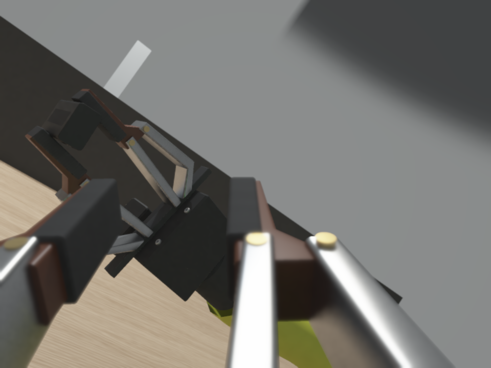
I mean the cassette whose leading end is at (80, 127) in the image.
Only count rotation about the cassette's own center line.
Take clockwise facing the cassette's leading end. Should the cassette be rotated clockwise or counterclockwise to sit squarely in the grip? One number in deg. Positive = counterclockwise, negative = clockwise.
-15.5
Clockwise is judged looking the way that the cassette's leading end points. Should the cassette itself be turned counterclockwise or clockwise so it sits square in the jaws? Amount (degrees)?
15.5° counterclockwise
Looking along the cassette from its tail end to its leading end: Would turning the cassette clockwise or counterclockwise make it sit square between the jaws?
Counterclockwise
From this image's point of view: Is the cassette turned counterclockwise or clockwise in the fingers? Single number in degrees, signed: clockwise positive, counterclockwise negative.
-15.5
